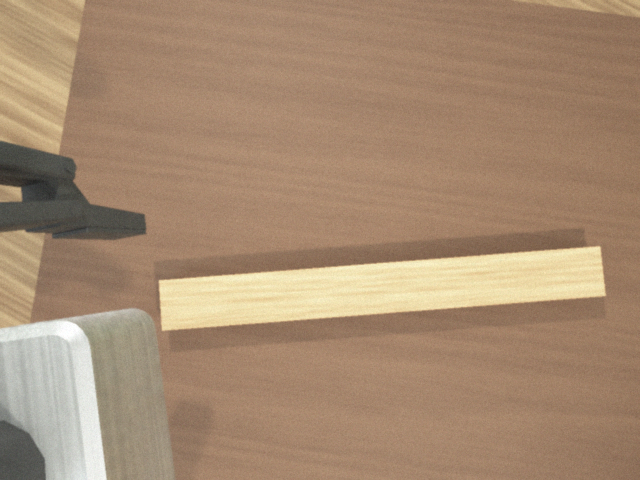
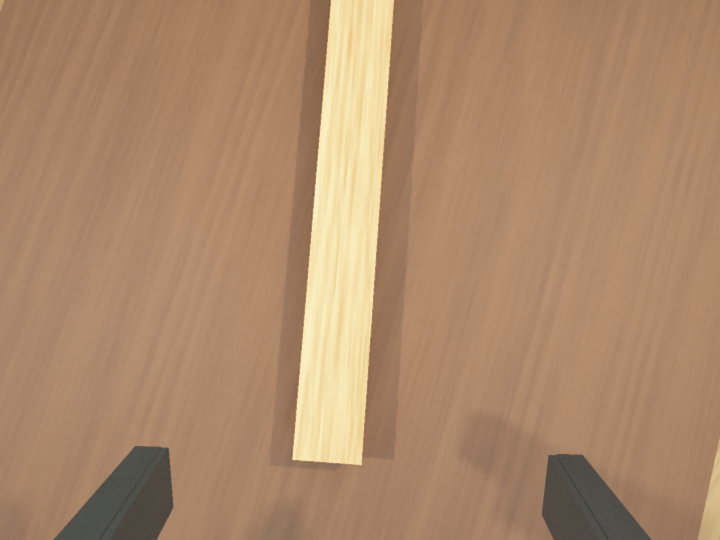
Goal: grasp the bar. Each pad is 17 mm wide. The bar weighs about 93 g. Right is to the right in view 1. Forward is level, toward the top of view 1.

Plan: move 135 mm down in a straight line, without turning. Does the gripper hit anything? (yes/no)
yes
